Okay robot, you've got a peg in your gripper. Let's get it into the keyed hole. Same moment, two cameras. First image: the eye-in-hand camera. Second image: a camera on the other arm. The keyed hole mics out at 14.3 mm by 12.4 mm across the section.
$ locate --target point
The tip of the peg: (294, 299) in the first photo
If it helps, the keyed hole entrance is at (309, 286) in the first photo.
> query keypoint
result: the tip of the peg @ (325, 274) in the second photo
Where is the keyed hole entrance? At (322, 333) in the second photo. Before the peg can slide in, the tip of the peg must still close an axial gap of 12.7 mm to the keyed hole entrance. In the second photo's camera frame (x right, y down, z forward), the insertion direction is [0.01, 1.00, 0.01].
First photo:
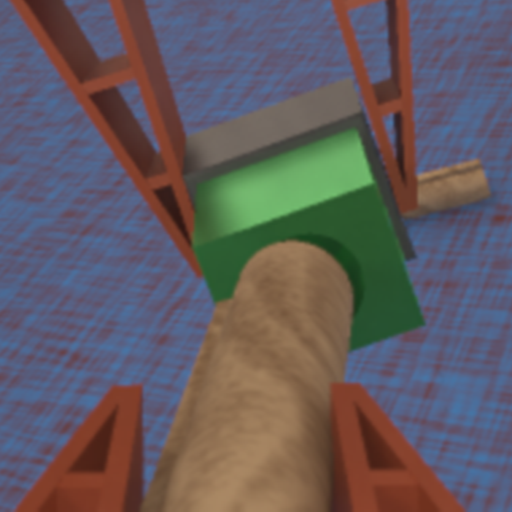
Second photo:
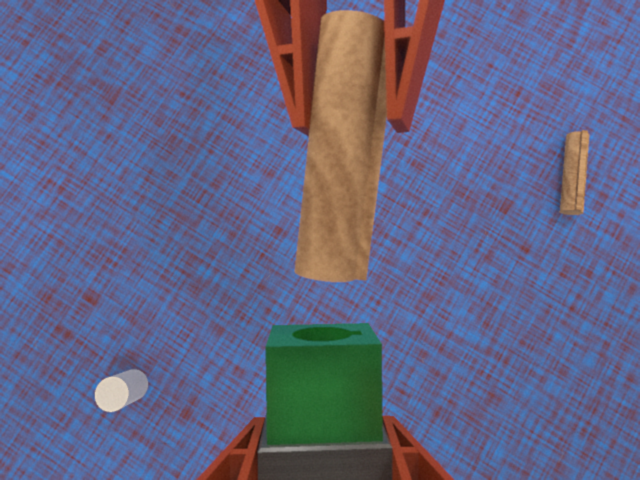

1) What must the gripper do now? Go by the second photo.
Swing the peg's back end 7.1° left and 5.8° farther from the camera, pivoting on its leading end. Roll it 2.9° counterclockwise, as seen from its back end. Shift the peg 0.7 mm left and 5.5 mm farther from the camera. Then push it straight in.
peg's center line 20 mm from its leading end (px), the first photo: (272, 398)
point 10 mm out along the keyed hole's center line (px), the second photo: (321, 284)
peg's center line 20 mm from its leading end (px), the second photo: (337, 169)
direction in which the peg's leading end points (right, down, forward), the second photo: [-0.11, 0.99, 0.11]
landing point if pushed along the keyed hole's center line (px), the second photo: (325, 340)
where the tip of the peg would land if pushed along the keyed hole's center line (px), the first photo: (288, 243)
